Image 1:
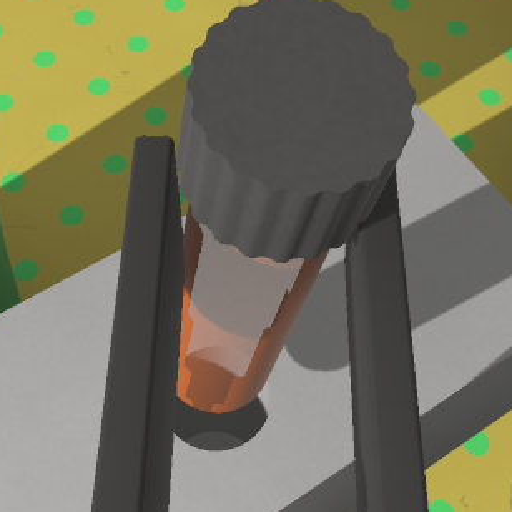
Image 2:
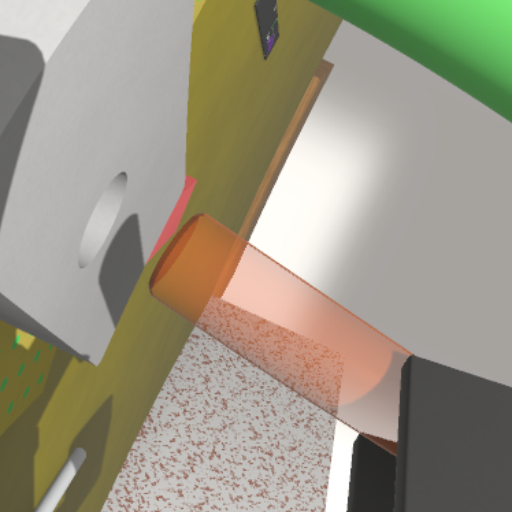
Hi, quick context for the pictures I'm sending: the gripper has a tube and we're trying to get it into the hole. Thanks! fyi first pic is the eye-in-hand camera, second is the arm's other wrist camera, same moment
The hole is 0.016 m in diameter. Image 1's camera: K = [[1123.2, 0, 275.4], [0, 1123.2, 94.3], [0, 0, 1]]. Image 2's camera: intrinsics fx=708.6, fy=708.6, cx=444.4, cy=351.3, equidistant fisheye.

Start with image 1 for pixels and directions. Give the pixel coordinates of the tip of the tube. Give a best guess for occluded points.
[216, 359]
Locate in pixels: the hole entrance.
[216, 397]
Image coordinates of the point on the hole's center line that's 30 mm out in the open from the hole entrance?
[220, 299]
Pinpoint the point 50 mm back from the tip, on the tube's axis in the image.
[263, 212]
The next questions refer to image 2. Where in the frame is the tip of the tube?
[173, 251]
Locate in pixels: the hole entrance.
[102, 220]
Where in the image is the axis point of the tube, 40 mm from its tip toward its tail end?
[389, 395]
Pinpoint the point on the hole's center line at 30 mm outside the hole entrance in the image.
[277, 300]
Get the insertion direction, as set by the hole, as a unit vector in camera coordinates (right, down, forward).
[-0.87, -0.40, -0.28]
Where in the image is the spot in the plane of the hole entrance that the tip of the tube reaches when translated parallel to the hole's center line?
[103, 218]
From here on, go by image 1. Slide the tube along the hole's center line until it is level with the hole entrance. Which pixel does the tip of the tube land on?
[214, 396]
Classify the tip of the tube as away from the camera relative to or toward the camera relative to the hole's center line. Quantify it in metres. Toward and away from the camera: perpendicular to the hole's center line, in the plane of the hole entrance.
0.000 m
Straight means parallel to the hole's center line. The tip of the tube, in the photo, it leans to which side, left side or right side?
left
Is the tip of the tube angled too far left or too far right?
Too far left
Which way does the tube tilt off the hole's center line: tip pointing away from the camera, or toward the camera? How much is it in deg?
away, 8 degrees
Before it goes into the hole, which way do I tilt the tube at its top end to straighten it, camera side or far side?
Far side
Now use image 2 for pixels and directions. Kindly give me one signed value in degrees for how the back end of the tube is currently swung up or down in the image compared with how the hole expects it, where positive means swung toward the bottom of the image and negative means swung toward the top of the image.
+9°
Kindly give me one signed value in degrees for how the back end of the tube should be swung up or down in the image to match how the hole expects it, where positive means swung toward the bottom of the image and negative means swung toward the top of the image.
-9°
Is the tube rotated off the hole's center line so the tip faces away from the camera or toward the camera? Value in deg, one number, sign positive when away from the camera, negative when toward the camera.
3
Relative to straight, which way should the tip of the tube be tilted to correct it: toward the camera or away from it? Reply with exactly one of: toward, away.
toward
